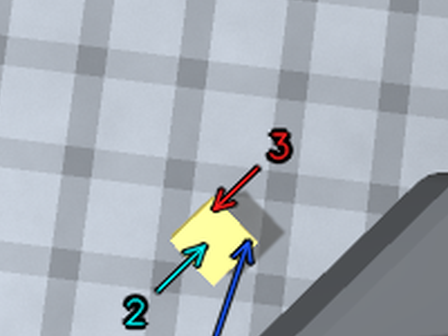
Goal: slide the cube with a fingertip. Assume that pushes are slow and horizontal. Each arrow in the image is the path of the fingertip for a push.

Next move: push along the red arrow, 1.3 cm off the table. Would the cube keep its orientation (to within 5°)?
No
